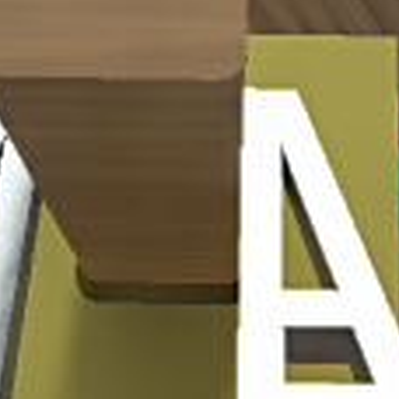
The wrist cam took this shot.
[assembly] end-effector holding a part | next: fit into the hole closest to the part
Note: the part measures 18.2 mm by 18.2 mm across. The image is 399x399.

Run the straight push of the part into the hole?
Yes. It's lined up and straight, so push it straight in.
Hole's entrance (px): [166, 217]
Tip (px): [164, 205]
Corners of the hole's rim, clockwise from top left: [83, 131], [255, 134], [252, 305], [74, 302]
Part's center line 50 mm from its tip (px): [133, 63]
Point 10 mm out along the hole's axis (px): [161, 197]
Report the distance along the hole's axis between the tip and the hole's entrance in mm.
Hard to tell from nearly end-on: about 0 to 16 mm. A side view would settle it.
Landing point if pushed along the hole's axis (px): [165, 212]
